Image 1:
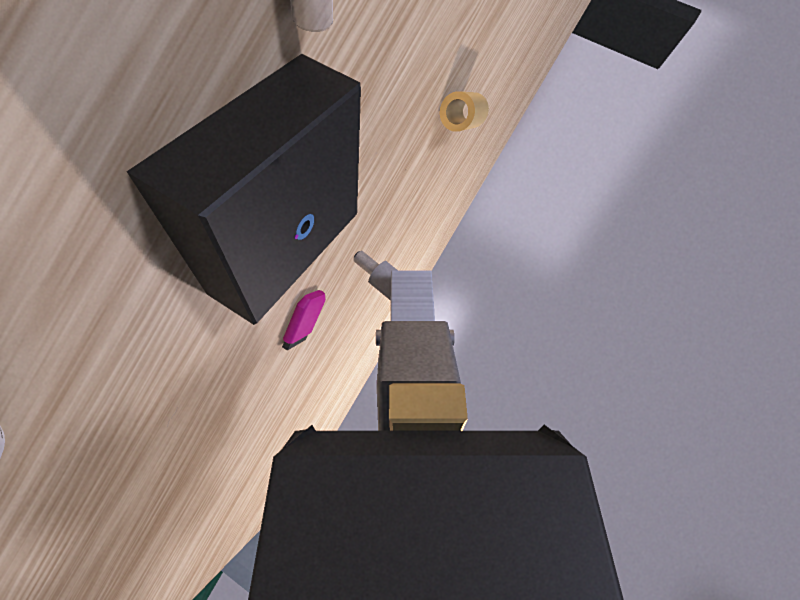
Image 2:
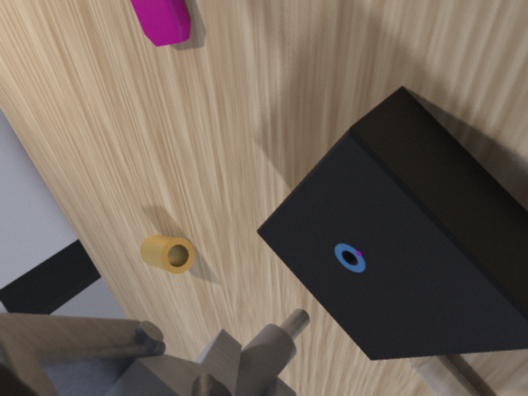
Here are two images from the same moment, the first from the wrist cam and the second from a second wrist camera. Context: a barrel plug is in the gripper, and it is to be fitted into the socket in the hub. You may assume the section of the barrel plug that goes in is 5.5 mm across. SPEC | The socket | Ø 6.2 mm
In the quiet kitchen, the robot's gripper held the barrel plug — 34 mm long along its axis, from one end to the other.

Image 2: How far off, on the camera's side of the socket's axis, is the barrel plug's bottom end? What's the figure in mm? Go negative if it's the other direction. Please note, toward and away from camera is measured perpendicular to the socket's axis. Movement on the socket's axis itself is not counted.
-0.3

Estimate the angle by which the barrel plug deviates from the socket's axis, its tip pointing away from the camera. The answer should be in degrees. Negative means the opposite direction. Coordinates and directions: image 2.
9

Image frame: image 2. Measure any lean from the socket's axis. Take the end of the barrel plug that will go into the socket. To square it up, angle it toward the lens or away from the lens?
Toward the lens

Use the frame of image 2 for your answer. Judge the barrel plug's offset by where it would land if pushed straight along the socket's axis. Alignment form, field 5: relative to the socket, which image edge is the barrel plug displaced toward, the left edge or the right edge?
Right edge

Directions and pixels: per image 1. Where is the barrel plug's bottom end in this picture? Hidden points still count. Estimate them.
[356, 255]

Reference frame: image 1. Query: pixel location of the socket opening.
[305, 227]

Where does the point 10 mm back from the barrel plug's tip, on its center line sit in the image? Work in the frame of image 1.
[375, 270]

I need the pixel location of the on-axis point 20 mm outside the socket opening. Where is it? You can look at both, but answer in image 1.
[346, 250]

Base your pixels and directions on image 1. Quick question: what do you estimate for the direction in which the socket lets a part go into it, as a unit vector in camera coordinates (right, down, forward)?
[-0.85, -0.50, 0.16]

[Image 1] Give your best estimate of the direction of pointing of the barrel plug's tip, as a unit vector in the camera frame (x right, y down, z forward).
[-0.76, -0.62, 0.19]

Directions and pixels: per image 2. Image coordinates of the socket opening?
[349, 258]

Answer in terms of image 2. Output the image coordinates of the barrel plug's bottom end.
[304, 314]

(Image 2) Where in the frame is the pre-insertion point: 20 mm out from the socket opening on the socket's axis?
[311, 299]

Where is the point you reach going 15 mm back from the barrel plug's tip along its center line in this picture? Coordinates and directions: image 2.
[271, 350]

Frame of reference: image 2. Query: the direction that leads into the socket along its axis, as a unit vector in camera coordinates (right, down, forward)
[0.67, -0.54, 0.51]

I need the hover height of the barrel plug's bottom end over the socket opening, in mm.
25.0 mm

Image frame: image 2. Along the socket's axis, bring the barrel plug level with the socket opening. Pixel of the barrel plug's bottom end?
[352, 260]

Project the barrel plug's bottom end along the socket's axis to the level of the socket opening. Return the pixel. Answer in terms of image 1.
[305, 225]
